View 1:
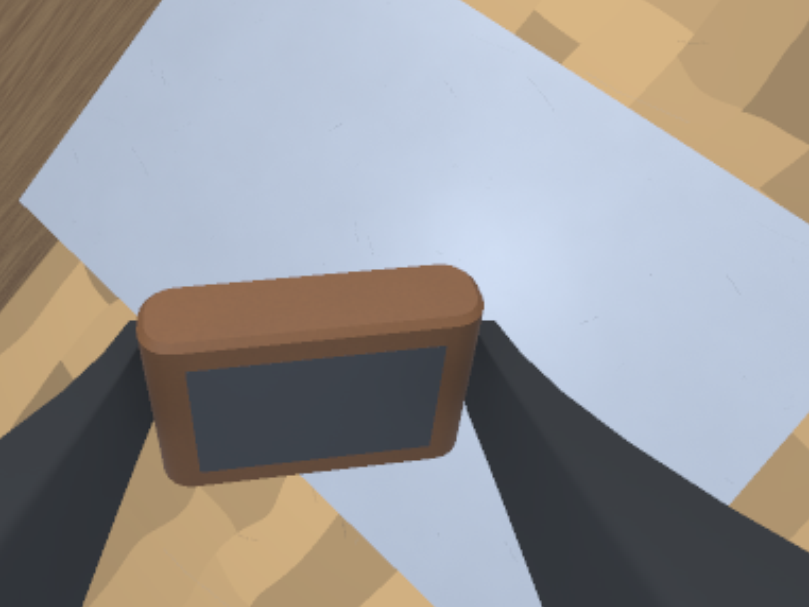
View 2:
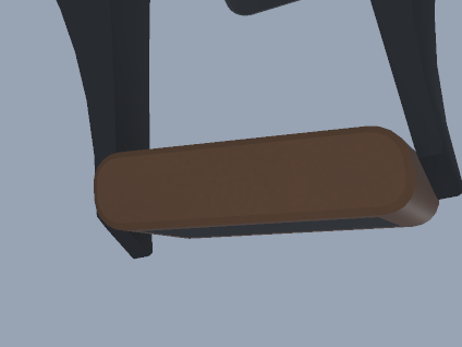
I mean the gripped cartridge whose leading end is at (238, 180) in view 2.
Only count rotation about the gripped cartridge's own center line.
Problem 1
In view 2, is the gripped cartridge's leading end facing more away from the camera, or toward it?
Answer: Toward

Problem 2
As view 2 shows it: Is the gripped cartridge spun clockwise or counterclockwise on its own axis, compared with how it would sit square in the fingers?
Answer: Clockwise
